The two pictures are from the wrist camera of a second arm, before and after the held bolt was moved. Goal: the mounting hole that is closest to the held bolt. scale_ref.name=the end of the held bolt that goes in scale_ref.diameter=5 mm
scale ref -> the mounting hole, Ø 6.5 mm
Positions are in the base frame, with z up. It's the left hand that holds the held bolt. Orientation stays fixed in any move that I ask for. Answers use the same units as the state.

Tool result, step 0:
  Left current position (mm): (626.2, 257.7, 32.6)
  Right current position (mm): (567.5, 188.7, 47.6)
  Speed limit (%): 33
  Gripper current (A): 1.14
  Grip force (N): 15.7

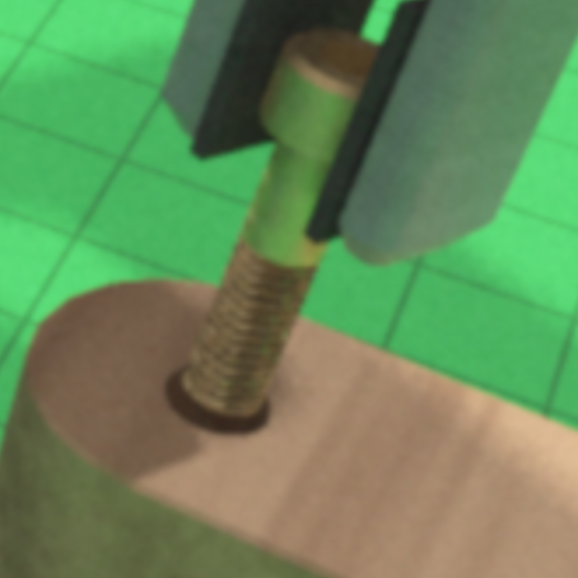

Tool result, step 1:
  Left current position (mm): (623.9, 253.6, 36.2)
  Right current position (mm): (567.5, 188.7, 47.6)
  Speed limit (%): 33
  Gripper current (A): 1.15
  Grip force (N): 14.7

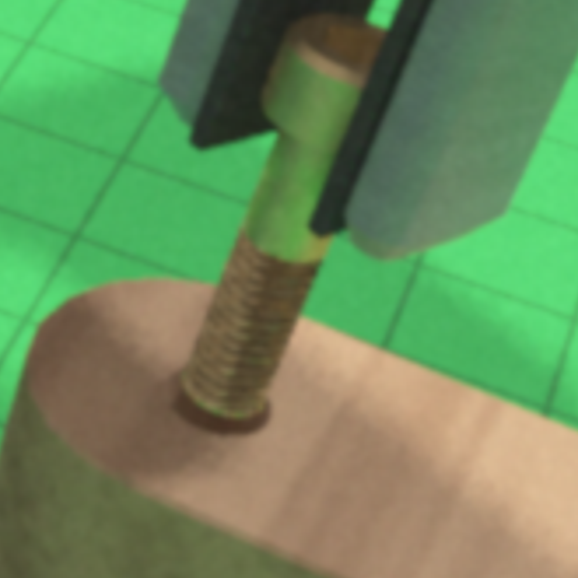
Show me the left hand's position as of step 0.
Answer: (626.2, 257.7, 32.6)

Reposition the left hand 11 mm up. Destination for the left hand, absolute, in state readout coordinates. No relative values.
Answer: (623.9, 253.6, 47.2)
